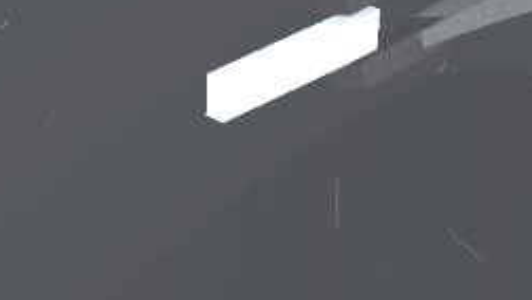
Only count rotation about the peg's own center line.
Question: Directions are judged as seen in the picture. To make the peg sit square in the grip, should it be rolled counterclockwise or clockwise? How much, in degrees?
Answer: 18° counterclockwise
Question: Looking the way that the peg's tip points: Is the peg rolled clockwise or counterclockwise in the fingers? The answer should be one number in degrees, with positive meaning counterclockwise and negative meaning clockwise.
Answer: 18
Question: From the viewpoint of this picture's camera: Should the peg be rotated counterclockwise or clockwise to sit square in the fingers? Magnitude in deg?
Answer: 18° counterclockwise
